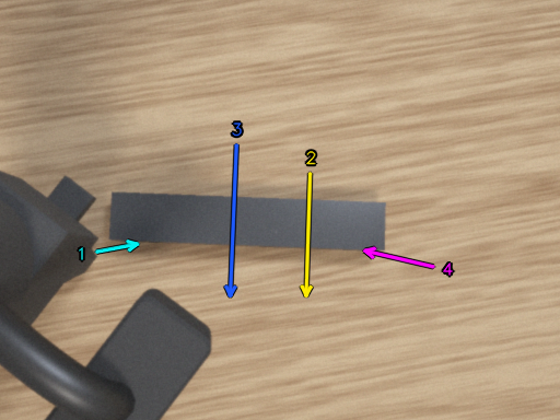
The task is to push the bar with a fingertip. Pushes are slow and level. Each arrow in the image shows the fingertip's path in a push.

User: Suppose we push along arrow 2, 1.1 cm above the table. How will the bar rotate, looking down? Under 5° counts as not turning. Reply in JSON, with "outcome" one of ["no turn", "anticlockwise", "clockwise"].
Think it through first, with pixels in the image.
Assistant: The push goes from (310, 173) to (306, 295).
In the image, it goes mostly down.
The center of mass is at (247, 222).
The push's line passes right of the center of mass.
Pushing down, right of the center of mass, turns it clockwise.
Answer: {"outcome": "clockwise"}
